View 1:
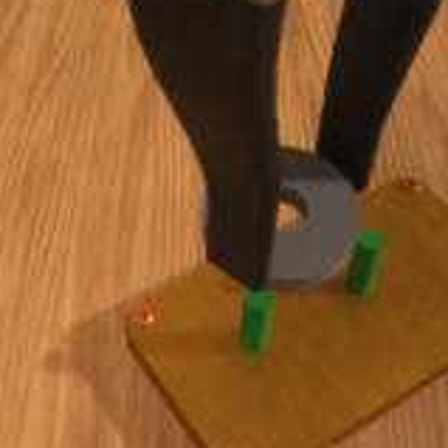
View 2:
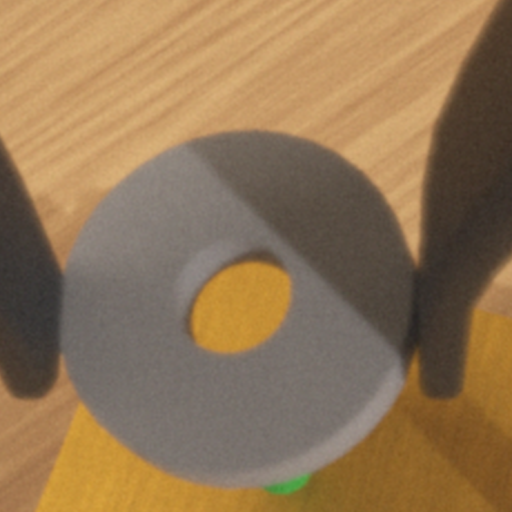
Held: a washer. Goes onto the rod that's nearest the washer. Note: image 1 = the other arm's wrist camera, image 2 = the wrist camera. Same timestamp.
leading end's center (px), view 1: (278, 223)
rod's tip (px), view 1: (259, 296)
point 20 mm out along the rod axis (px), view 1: (267, 240)
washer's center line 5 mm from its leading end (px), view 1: (280, 210)
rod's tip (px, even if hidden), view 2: (270, 405)
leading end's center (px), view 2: (248, 316)
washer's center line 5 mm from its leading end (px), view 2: (234, 298)
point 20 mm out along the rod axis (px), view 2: (256, 327)
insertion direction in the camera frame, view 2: [0.00, 0.42, 0.91]
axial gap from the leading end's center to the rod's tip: 27 mm
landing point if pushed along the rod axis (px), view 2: (268, 423)
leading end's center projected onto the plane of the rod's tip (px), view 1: (266, 301)
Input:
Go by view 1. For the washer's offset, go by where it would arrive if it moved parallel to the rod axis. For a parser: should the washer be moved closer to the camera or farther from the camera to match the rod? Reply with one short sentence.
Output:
It should be moved farther from the camera.
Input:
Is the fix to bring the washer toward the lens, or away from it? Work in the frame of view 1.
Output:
Away from the lens, 1 mm.
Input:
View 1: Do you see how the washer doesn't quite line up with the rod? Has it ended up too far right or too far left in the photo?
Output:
It's ended up too far right.
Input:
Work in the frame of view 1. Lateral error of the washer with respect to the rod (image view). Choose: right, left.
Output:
Right
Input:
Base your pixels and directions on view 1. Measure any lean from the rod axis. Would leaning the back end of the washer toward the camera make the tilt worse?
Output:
Yes
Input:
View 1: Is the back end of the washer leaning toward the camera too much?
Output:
Yes
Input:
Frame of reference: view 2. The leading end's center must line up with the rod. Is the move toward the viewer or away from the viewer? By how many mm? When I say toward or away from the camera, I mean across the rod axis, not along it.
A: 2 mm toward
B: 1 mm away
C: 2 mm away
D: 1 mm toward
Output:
C
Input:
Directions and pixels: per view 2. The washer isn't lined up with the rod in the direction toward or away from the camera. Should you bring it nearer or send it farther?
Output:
Farther
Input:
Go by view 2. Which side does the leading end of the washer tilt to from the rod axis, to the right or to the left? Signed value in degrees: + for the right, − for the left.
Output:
10
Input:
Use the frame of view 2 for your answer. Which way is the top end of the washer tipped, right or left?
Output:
It's tipped left.
